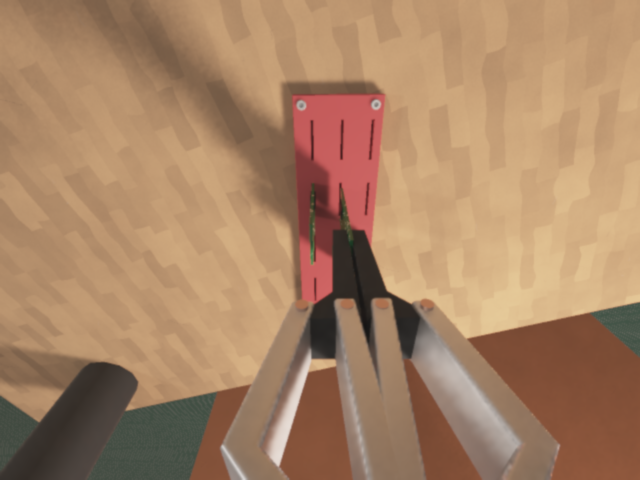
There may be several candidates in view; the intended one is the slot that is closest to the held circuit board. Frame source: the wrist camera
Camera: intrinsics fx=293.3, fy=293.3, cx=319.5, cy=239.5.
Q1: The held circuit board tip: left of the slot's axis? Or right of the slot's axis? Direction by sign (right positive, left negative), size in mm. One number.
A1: 0

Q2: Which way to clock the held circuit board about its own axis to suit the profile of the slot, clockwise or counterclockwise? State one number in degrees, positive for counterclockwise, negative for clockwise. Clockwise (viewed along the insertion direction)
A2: 0

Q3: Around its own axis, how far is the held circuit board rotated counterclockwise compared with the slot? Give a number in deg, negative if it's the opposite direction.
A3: 0

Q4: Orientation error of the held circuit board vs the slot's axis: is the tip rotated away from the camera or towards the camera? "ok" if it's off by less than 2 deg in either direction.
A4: ok

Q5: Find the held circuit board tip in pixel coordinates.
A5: [341, 204]

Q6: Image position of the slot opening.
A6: [340, 199]

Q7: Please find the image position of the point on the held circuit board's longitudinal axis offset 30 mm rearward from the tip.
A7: [344, 224]

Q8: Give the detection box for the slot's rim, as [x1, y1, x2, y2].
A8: [338, 182, 342, 215]

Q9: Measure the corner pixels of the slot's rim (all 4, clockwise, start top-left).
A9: [339, 182], [342, 182], [341, 215], [338, 215]

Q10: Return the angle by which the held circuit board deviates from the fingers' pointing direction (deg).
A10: 0 deg

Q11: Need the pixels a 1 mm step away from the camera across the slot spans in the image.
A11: 1.3

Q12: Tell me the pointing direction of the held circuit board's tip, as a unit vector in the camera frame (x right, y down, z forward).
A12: [0.00, -0.50, 0.86]

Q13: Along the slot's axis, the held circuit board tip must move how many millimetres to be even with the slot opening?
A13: 10 mm

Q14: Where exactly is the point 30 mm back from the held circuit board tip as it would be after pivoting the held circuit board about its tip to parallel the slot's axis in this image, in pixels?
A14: [344, 224]

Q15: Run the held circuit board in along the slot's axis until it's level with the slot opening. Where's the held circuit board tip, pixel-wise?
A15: [340, 199]
